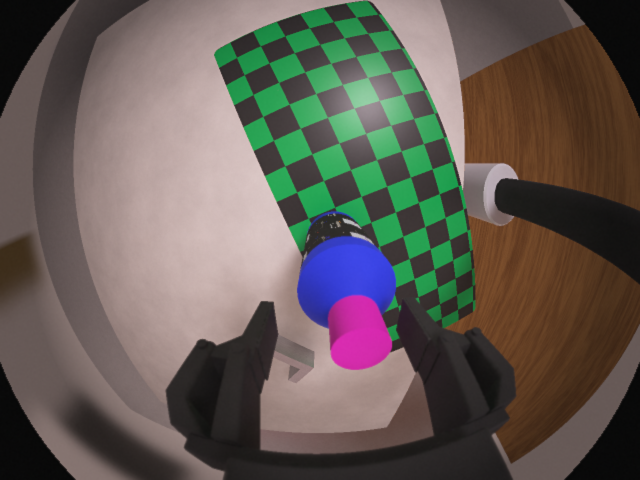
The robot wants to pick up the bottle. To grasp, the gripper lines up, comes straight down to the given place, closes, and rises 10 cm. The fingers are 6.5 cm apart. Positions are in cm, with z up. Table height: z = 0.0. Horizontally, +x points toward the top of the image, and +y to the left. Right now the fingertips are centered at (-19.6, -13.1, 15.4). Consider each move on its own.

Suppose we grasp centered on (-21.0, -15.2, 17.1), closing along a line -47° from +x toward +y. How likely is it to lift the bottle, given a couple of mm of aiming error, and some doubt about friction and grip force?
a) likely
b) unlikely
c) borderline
c

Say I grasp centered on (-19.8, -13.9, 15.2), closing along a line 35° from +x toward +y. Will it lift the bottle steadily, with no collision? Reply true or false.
true

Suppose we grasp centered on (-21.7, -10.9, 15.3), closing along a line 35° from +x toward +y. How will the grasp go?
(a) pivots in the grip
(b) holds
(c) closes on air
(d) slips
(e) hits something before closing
c
